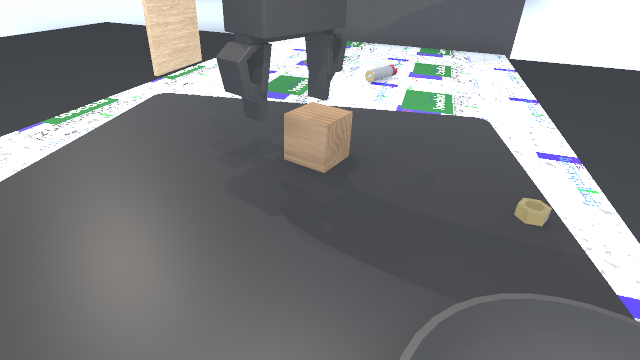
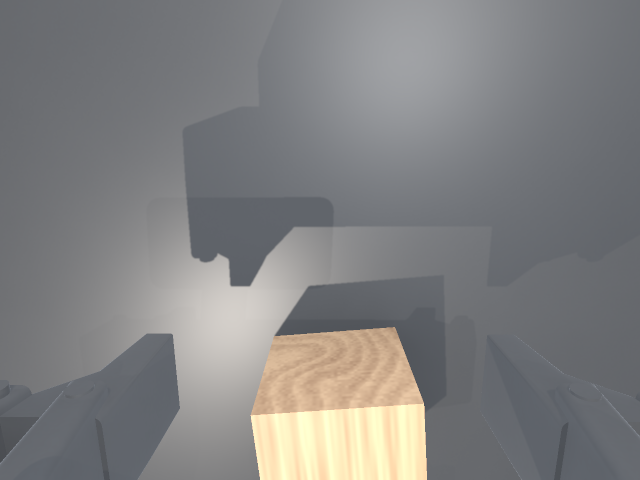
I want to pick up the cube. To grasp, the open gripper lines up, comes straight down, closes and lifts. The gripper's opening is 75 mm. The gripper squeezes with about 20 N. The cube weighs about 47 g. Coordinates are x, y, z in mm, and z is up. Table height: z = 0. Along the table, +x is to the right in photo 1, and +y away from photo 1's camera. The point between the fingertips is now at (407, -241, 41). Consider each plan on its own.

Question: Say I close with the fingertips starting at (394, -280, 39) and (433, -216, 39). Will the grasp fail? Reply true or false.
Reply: false

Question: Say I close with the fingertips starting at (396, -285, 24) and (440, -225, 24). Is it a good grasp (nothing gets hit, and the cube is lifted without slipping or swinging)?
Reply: Yes.

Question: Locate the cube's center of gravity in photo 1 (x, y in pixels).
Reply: (318, 135)

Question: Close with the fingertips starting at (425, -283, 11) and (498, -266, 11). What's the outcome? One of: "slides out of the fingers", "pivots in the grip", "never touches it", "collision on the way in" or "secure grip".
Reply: collision on the way in

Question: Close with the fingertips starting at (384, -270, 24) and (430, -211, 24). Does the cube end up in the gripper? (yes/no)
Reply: no

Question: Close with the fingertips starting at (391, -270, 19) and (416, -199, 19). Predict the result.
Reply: A finger catches its edge, and pushes it aside.

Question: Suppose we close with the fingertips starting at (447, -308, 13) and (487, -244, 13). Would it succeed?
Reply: No

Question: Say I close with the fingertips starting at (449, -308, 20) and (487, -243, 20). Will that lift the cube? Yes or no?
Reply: No

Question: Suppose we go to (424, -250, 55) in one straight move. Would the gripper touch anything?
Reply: No.

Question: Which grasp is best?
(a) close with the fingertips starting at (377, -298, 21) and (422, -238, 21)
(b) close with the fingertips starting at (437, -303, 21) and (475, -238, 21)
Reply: (b)

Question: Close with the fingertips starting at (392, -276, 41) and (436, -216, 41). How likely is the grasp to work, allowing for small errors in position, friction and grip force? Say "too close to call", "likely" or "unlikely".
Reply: too close to call
